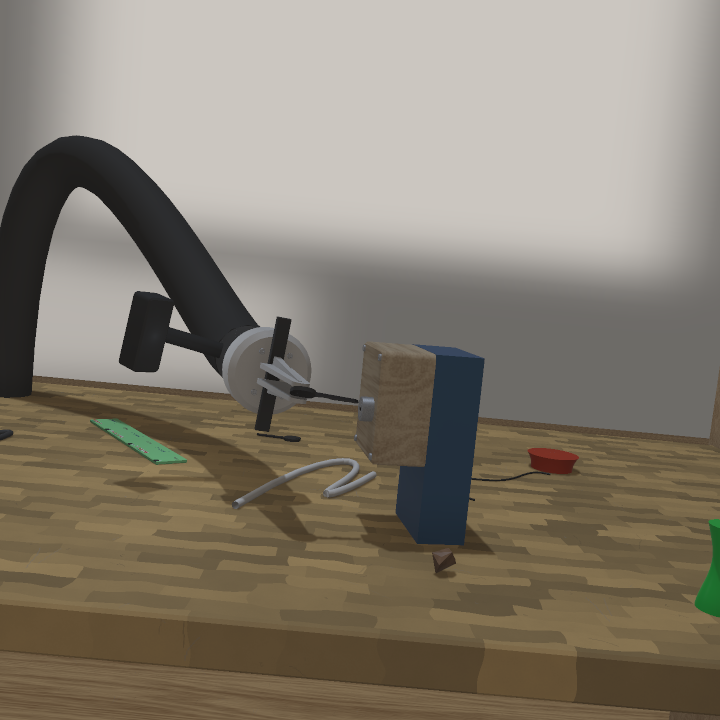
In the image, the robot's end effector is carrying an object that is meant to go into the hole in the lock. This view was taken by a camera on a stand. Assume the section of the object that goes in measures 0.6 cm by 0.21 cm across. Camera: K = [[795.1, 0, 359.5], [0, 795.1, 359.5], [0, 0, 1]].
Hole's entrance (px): (360,408)
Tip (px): (358,402)
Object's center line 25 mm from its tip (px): (325,396)
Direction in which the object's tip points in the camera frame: [0.96, 0.18, 0.19]
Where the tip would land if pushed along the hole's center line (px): (360,402)
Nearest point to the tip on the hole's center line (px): (357,408)
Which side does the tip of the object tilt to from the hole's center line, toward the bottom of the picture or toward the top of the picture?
Down
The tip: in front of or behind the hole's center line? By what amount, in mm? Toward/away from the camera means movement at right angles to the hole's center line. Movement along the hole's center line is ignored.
Unclear from this view: probably between 5.0 mm in front and 12.0 mm behind. I'd look again from closer, or from another side.
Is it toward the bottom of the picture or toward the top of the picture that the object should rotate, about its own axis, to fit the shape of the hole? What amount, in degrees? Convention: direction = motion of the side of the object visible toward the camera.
Hard to tell from this view: somewhere between 18 degrees down and 75 degrees down. I'd look again from closer, or from another side.
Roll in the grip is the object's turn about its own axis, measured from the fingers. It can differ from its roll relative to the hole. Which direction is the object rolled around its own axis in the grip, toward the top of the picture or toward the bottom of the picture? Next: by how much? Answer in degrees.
Unclear from this view: probably between 39 degrees up and 18 degrees down. A closer look or another angle would help.
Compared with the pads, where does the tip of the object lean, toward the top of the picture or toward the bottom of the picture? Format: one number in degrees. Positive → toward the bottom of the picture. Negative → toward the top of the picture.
0
